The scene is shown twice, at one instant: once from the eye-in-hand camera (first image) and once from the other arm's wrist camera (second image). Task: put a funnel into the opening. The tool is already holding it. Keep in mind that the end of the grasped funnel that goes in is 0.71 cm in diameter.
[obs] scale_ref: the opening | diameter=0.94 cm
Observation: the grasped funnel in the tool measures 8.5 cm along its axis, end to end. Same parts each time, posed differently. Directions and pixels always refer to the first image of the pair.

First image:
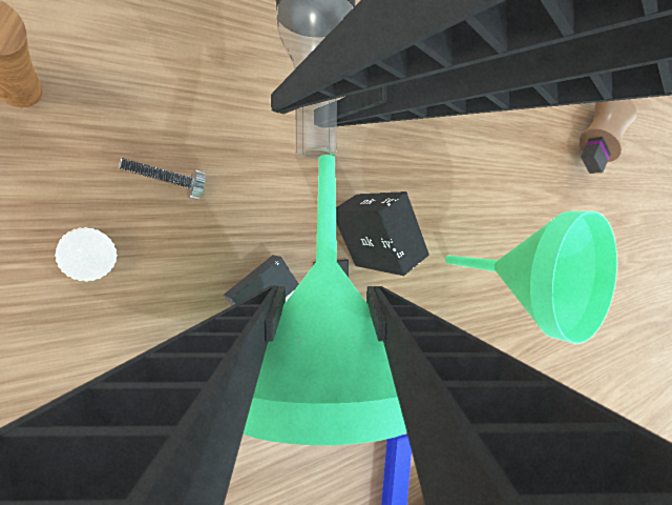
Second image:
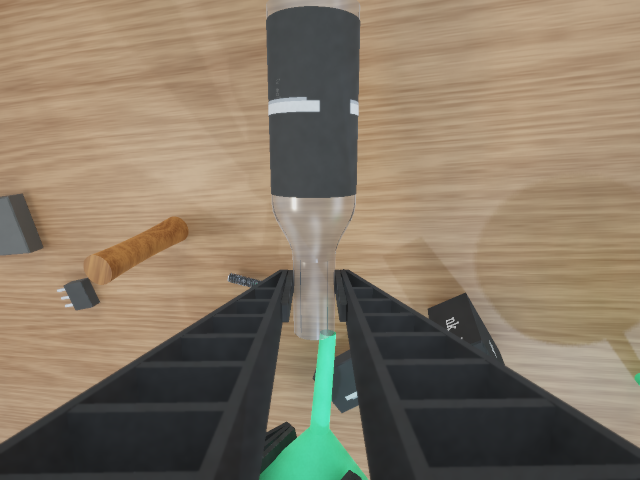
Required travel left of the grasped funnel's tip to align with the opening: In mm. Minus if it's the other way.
3.7

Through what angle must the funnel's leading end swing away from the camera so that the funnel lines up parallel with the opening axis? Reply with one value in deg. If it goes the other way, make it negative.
-6

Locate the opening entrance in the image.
(316, 154)

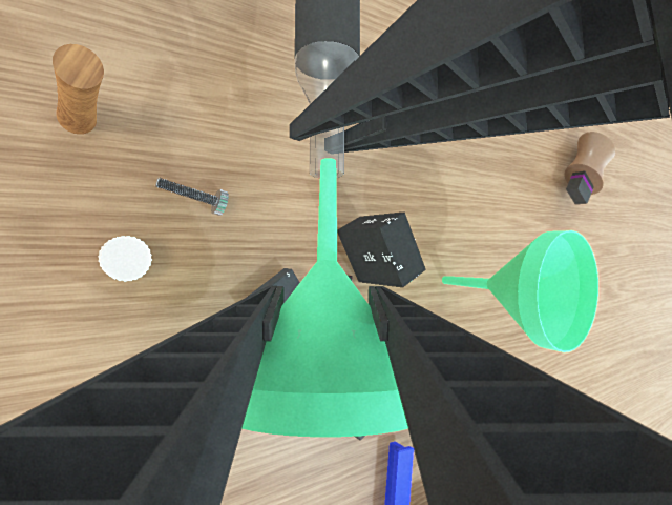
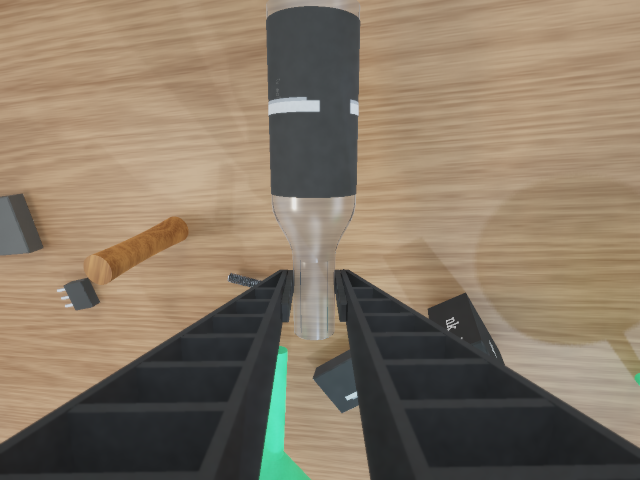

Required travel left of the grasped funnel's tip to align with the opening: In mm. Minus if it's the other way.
0.6

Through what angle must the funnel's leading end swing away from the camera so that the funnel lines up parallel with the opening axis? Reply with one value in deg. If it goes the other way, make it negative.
-5

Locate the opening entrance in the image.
(326, 174)

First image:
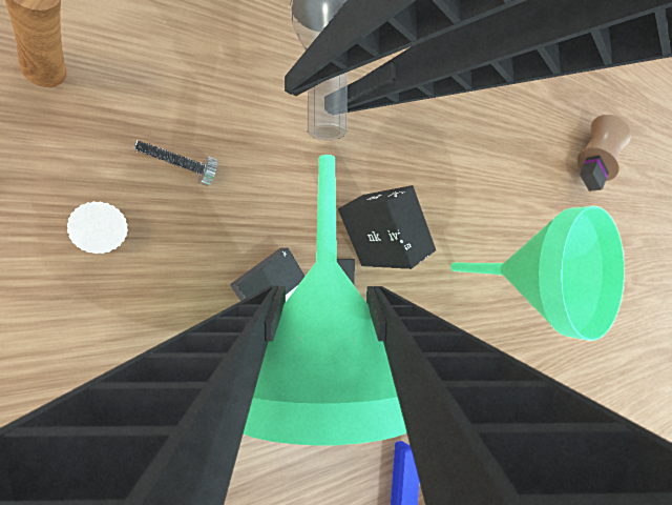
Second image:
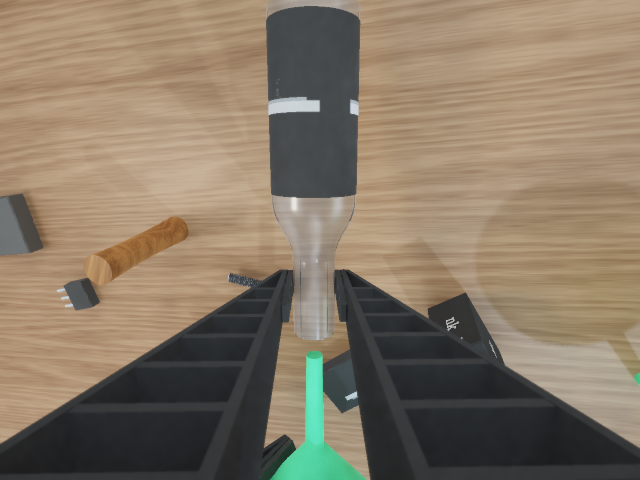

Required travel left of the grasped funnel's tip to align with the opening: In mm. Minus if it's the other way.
0.0

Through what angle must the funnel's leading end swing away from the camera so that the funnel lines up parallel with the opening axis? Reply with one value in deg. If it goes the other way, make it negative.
0

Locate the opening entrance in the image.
(327, 132)

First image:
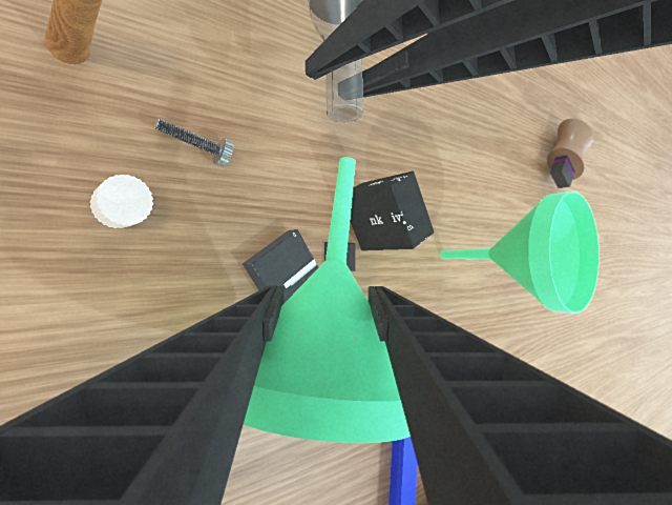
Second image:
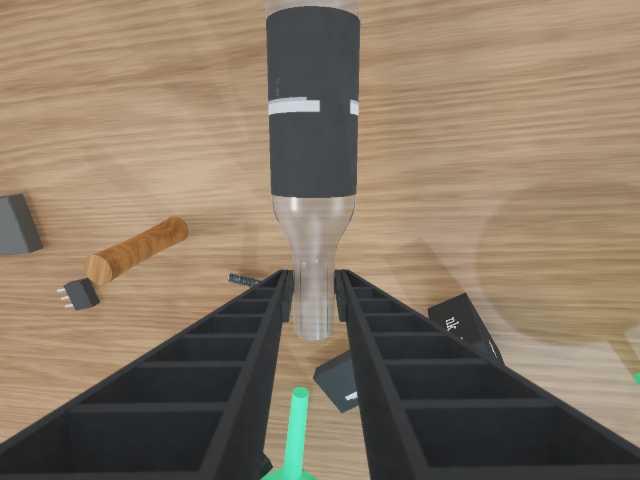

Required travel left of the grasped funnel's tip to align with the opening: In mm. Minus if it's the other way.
0.6

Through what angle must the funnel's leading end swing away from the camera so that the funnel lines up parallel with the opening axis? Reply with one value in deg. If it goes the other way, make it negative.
-1

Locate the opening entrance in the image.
(344, 114)

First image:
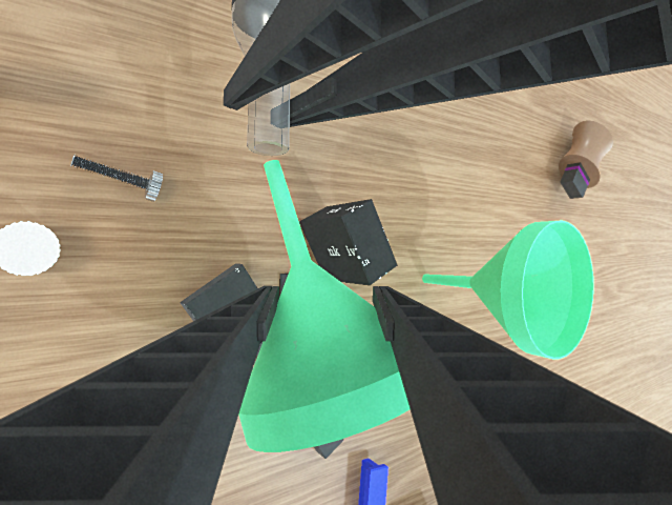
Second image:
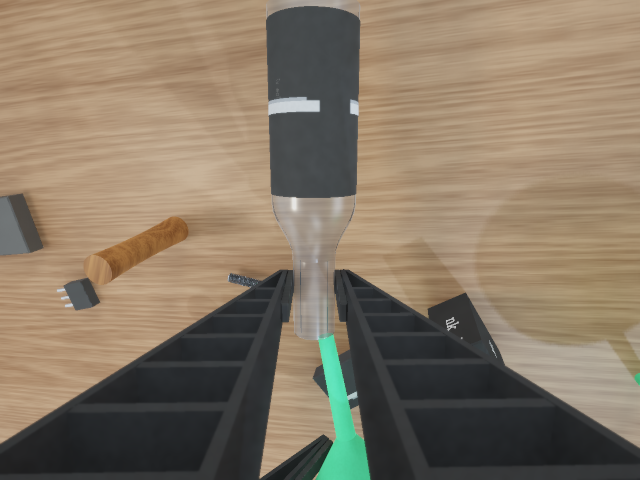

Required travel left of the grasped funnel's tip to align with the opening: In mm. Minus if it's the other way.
1.3

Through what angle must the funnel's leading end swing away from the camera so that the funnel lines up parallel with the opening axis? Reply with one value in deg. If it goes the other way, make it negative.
-3

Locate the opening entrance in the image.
(268, 148)

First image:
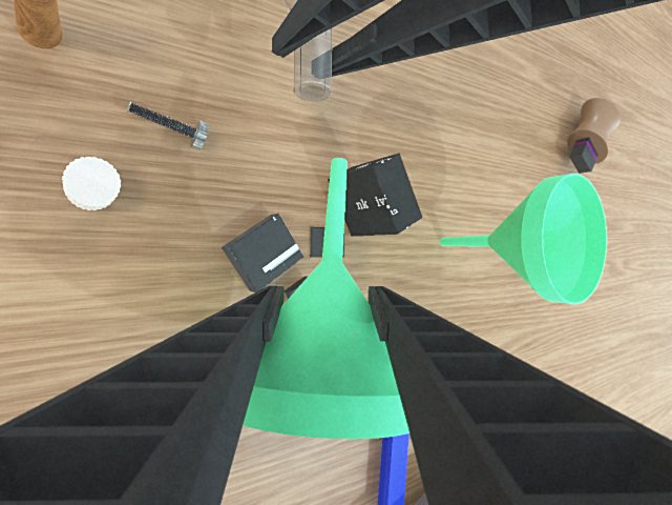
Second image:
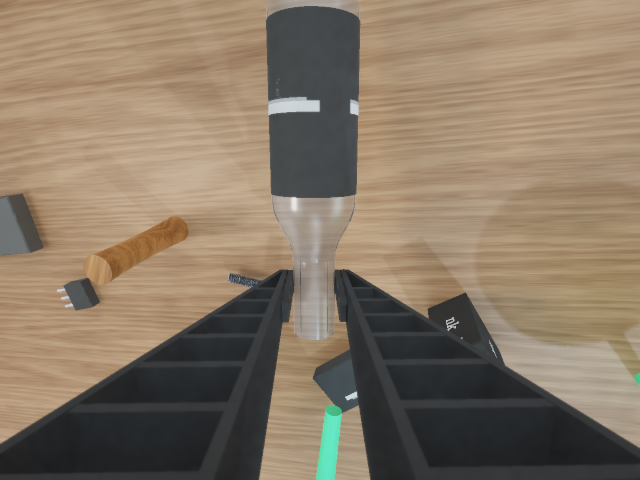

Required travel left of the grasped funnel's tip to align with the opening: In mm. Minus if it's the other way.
9.9

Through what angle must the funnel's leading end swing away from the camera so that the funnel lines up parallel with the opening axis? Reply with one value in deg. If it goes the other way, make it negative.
-4

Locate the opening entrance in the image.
(312, 92)
